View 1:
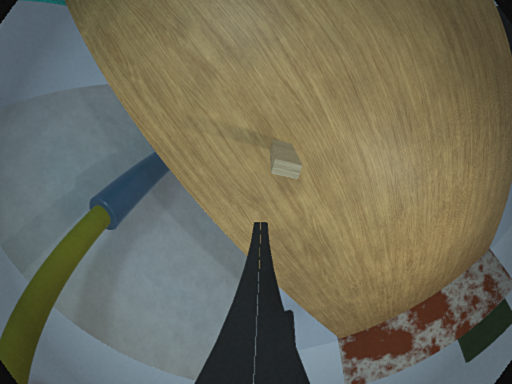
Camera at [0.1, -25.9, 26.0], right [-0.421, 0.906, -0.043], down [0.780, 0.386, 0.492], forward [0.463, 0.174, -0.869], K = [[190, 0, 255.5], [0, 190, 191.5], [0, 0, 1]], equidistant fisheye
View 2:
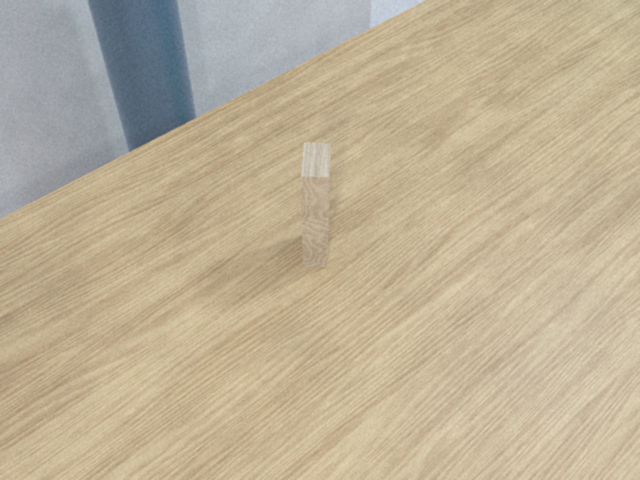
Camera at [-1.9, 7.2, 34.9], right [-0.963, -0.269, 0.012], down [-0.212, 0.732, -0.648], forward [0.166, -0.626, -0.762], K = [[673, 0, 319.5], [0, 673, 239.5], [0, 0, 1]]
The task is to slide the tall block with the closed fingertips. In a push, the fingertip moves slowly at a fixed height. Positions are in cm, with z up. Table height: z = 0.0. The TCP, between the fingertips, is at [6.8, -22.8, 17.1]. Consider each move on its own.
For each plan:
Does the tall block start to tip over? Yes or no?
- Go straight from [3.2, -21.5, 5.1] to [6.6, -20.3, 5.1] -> Yes
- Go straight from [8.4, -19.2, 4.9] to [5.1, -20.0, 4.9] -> Yes
